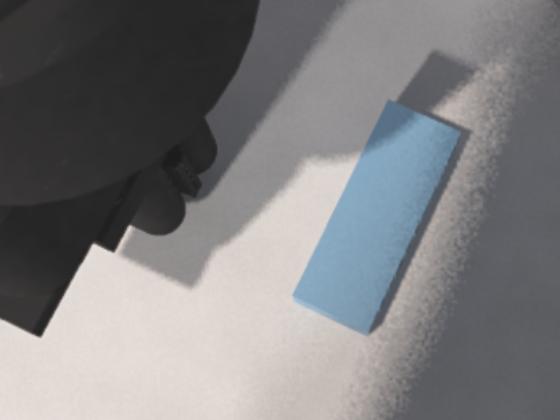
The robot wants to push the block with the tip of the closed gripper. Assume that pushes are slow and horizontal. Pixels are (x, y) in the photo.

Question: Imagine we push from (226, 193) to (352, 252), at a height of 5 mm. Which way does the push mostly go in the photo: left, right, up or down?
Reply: right

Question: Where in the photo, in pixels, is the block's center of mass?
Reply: (377, 217)

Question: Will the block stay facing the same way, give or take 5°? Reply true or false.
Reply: false
